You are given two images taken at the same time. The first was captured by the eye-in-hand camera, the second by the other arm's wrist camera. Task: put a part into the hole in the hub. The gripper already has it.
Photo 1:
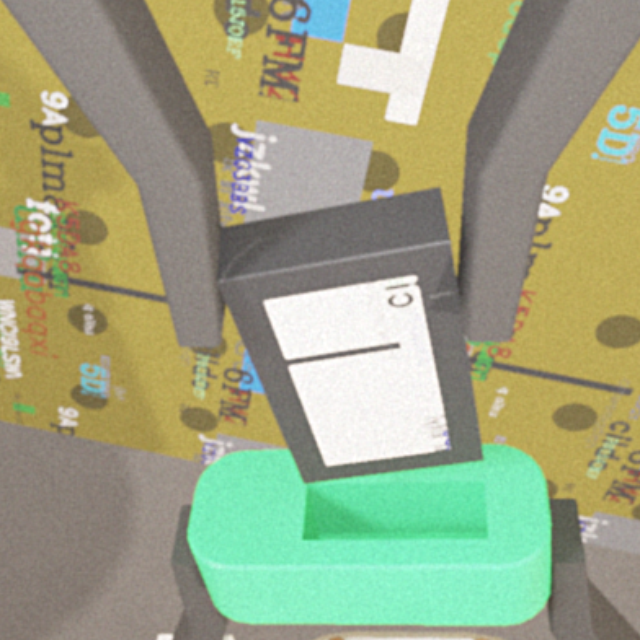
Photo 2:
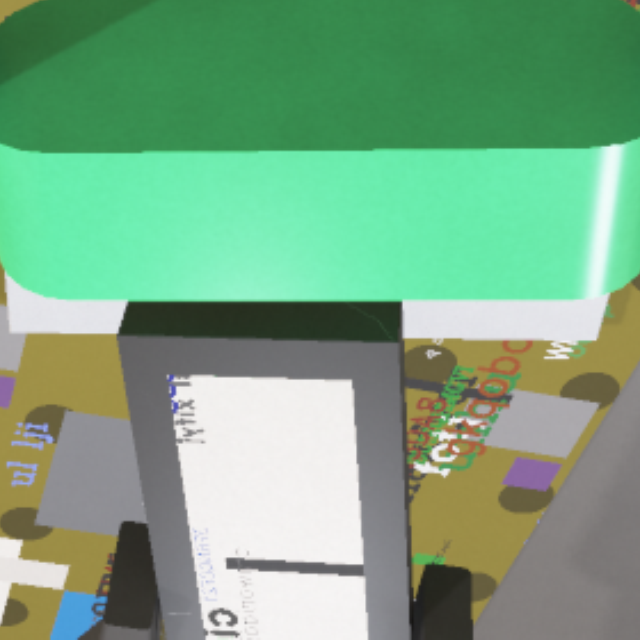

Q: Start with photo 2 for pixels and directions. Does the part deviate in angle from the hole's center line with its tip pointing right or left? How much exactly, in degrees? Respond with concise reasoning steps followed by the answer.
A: Tip at [260, 308]
30 mm back along its center line: [281, 522]
If it were straight, that would be at [269, 496]
The difference has a component of 11.0 px right
At about 8.91 px/mm, that's 11.0 / 8.91 = 1.2 mm
Its rear end leans asin(1.2 / 30) = 2° that way, so its tip points left
Final answer: 2° left
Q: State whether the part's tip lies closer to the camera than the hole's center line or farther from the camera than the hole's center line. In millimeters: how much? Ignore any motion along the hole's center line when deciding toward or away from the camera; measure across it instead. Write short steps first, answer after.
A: Photo 2: tip at [260, 308], hole at [262, 223]
Photo 1: tip at [389, 447], hole at [393, 510]
Let g be the gap along the axis, d the offset away from photo 2's camera, and s the offset to the right in photo 2
s ≈ -0.6 mm
In photo 2 it looks 8.5 mm out along the axis: 0.74 g - 0.67 d = 8.5
In photo 1 it looks 9.6 mm out along the axis: 0.58 g + 0.8 d + 0.16 s = 9.6
Solving: g = 13.6 mm, d = 2.3 mm
Final answer: 2.3 mm farther
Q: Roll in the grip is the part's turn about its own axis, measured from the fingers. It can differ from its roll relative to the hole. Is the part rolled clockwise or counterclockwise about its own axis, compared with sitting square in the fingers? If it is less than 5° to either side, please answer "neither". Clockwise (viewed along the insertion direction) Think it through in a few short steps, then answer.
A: Across its tip, its midline runs from [125, 305] to [400, 311]
Square in the fingers, that would run from [124, 309] to [400, 307]
So it's rolled about 3° counterclockwise
Final answer: neither
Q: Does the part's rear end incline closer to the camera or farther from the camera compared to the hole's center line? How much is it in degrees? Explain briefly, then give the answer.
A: Tip at [260, 308]
30 mm back along its center line: [281, 522]
If it were straight, that would be at [269, 496]
The difference has a component of 28.3 px closer to the camera
At about 7.45 px/mm, that's 28.3 / 7.45 = 3.8 mm
Its rear end leans asin(3.8 / 30) = 7° that way, so its tip points farther from the camera
Final answer: 7° closer
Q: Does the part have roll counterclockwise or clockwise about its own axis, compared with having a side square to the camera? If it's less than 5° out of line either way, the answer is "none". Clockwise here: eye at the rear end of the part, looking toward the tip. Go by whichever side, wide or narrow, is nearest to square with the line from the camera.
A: Counterclockwise
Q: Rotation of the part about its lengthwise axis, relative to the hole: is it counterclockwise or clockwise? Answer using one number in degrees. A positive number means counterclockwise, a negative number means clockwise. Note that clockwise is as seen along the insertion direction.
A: +5
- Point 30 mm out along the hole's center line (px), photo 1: [373, 388]
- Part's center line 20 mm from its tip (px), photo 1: [368, 374]
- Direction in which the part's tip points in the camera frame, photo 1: [0.25, 0.64, 0.73]
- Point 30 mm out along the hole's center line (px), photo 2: [271, 433]
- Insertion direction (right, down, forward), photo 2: [-0.06, -0.80, -0.59]
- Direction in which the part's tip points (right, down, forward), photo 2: [-0.10, -0.87, -0.48]
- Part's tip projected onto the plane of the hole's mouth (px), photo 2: [255, 206]
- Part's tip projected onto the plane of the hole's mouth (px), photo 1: [397, 498]
